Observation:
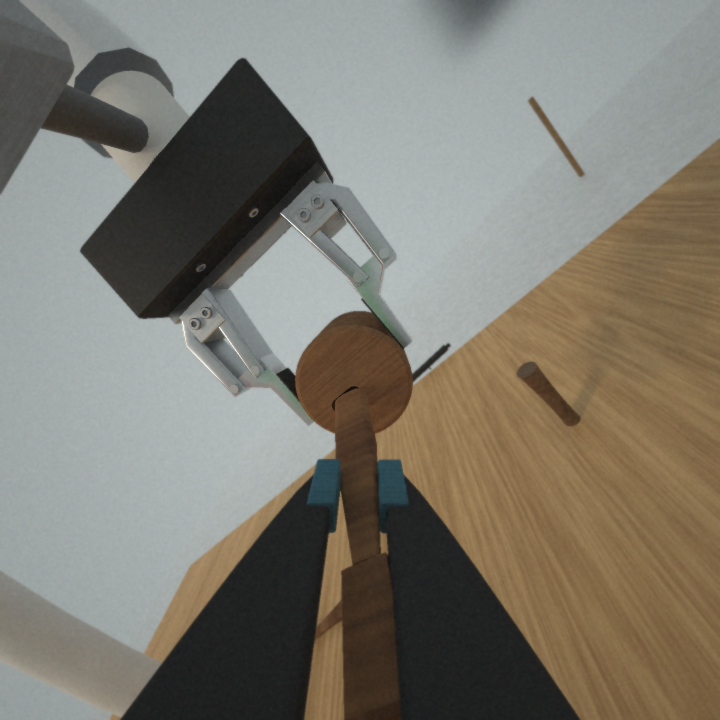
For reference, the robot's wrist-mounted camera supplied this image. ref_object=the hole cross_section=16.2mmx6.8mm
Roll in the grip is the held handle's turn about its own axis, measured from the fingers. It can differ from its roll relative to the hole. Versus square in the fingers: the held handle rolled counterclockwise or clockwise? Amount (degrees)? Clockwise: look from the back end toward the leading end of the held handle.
26° counterclockwise

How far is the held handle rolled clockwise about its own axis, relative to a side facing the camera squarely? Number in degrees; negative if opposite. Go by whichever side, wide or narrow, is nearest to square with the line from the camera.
-22

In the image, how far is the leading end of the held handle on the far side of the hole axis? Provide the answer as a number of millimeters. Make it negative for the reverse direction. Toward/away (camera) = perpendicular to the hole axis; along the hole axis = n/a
-3.0

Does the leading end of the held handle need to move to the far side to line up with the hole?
Yes

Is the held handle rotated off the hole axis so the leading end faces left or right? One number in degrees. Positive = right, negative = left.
-8

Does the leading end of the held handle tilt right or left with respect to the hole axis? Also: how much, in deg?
8° left

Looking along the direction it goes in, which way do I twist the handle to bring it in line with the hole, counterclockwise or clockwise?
Twist it 15° counterclockwise.

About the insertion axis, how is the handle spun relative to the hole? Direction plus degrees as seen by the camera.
CW 15°

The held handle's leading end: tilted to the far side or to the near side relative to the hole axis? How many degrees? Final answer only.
5° to the near side

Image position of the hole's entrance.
(346, 399)

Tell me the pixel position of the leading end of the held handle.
(350, 394)

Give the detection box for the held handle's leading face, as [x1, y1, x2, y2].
[341, 388, 359, 400]

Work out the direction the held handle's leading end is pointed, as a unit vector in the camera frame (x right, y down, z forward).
[-0.07, -0.36, 0.93]

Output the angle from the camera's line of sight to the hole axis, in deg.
22

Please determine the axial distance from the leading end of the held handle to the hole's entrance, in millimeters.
0.6

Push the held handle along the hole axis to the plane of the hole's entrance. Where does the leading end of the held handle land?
(350, 394)

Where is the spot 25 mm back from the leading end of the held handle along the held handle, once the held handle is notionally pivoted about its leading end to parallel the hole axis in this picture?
(345, 417)
